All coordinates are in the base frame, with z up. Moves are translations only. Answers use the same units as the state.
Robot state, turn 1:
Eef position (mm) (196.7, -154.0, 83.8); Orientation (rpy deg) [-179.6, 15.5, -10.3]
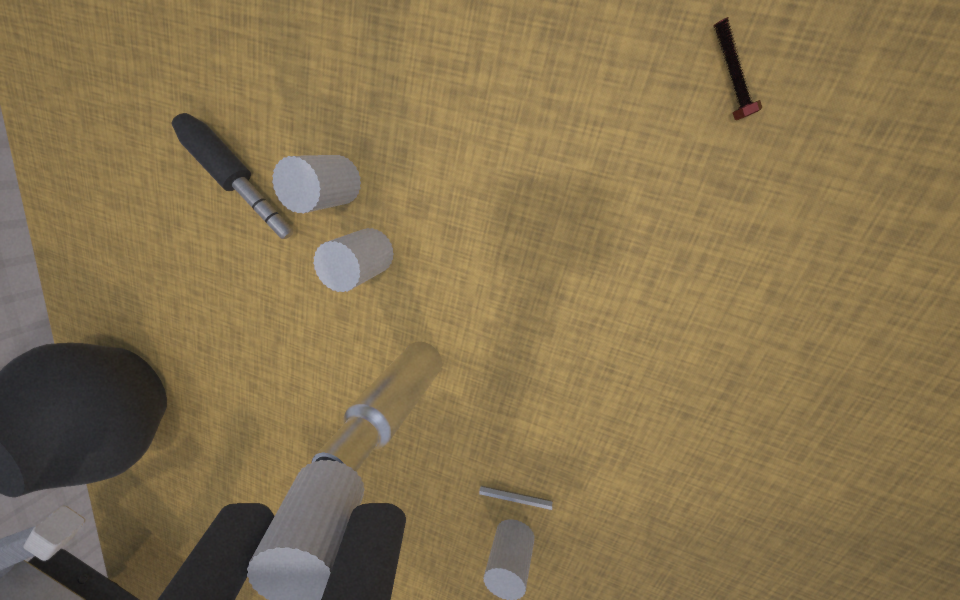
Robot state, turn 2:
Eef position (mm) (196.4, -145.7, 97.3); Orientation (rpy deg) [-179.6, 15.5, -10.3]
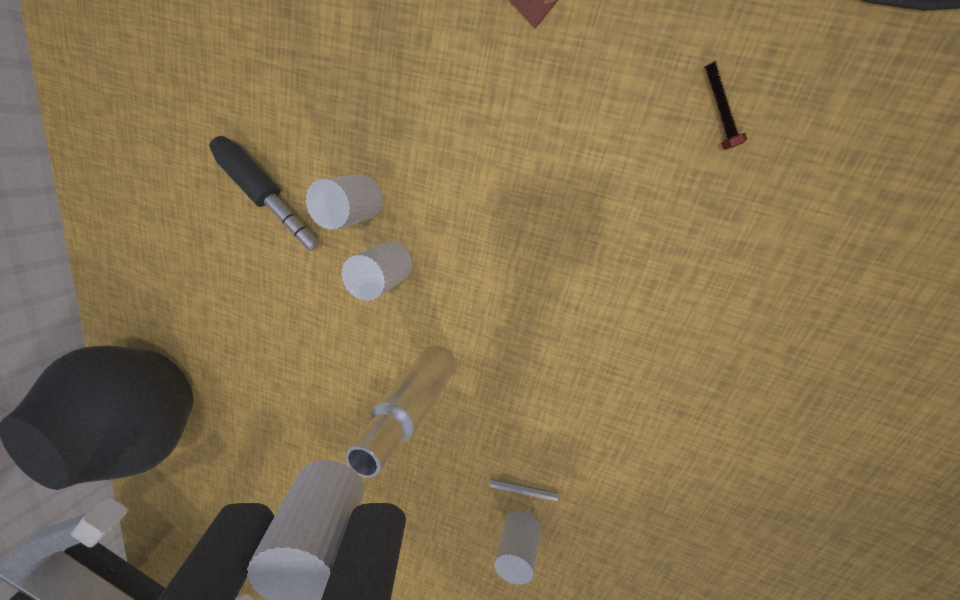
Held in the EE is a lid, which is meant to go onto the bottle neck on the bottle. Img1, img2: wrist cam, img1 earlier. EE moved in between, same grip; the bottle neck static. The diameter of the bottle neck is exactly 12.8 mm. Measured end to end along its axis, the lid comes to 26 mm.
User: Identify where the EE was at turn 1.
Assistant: (196.7, -154.0, 83.8)
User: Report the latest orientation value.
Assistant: [-179.6, 15.5, -10.3]
